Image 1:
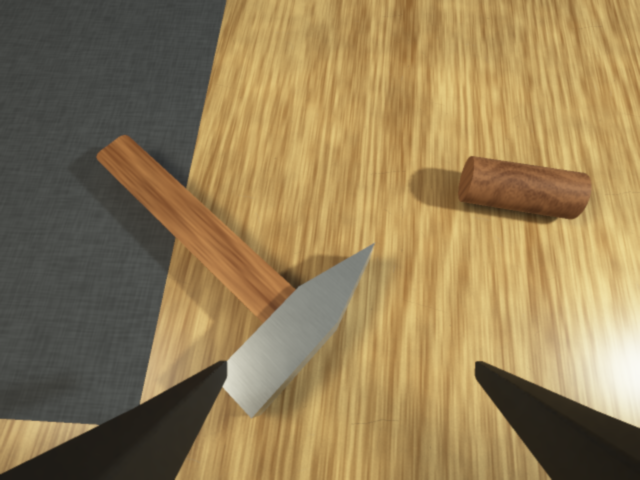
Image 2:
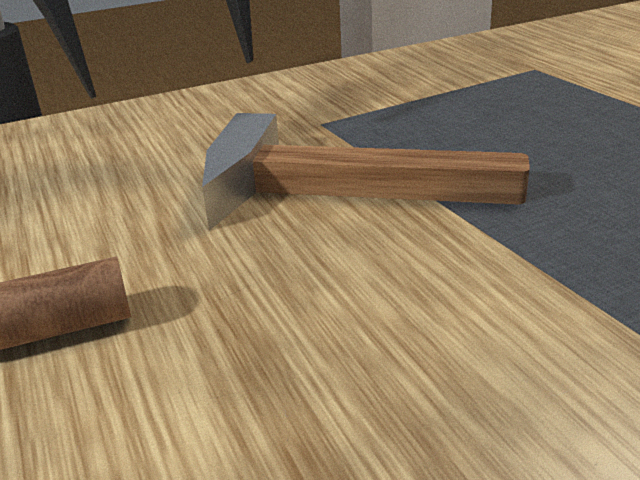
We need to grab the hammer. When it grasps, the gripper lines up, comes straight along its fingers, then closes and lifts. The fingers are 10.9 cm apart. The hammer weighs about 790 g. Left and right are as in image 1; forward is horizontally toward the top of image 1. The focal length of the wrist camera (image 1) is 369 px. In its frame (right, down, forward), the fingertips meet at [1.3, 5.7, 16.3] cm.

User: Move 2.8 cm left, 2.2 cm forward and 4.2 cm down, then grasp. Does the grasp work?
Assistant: No

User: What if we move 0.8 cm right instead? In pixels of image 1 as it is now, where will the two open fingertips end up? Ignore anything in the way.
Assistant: [246, 368] and [493, 369]

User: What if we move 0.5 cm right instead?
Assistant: [238, 369] and [486, 370]

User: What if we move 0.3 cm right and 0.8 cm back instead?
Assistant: [232, 387] and [484, 388]

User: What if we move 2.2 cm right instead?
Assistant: [276, 368] and [524, 369]

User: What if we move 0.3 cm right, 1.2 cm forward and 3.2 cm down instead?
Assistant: [250, 348] and [455, 348]

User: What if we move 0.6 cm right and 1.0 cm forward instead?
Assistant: [242, 344] and [483, 345]

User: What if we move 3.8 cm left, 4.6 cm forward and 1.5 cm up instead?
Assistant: [145, 260] and [384, 260]

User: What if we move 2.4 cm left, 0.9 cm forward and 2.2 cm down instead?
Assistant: [194, 351] and [408, 352]
